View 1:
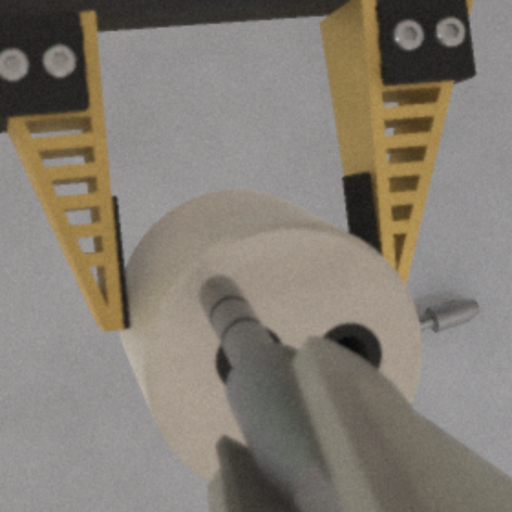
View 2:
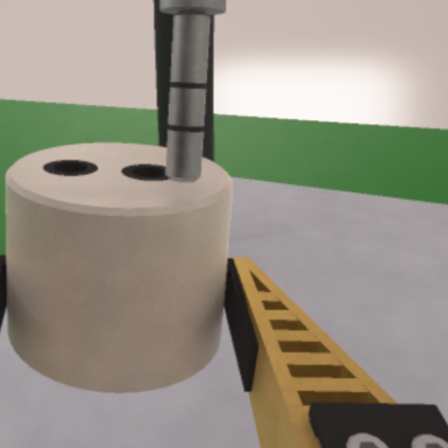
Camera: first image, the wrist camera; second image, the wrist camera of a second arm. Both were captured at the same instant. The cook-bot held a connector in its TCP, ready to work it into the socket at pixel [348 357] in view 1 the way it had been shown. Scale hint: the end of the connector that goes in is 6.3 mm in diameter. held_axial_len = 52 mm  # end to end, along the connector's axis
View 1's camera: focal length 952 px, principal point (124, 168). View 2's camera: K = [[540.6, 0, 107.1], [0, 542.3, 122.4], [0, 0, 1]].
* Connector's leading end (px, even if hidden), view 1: (217, 292)
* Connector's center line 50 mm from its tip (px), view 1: (324, 479)
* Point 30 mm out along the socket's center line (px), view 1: (432, 432)
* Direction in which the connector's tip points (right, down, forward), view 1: [-0.13, -0.26, 0.96]
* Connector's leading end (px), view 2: (182, 180)
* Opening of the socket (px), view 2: (70, 167)
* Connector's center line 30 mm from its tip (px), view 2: (192, 11)
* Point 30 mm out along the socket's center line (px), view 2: (72, 19)
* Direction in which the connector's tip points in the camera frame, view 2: [-0.05, 1.00, 0.08]
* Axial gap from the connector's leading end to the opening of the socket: 2 mm
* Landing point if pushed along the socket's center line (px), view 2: (182, 193)
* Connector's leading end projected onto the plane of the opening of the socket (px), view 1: (213, 288)

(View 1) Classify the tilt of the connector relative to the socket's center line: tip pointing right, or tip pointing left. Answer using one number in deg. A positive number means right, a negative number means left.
0

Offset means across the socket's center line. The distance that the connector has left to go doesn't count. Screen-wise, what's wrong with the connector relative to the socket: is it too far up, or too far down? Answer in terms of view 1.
It's too far up on the screen.

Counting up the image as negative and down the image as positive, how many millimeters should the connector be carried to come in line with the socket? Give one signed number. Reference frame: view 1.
+12 mm

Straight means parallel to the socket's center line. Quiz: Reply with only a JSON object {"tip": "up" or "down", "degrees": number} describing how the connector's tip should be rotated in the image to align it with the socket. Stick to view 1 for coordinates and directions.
{"tip": "down", "degrees": 8}

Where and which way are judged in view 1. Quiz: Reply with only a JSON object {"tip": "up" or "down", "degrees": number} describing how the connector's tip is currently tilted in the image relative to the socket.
{"tip": "up", "degrees": 8}
